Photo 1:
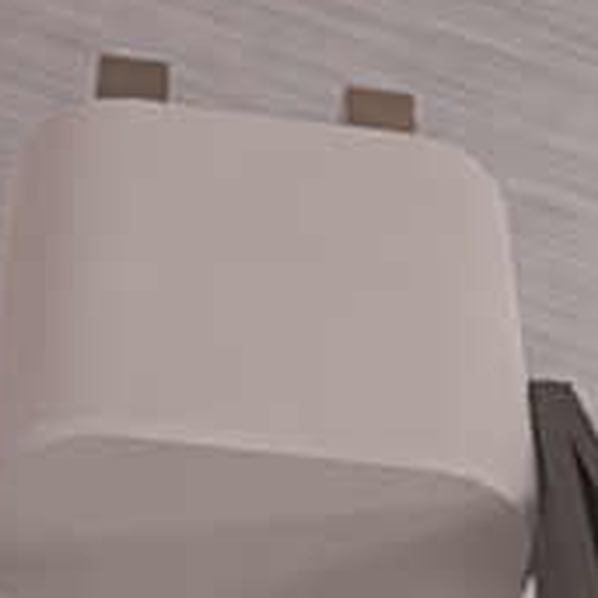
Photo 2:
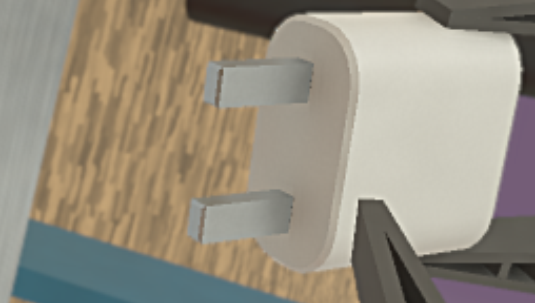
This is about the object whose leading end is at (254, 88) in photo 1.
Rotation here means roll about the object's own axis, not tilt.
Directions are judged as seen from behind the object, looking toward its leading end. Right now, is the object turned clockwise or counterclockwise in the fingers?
clockwise
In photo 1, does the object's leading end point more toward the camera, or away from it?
away
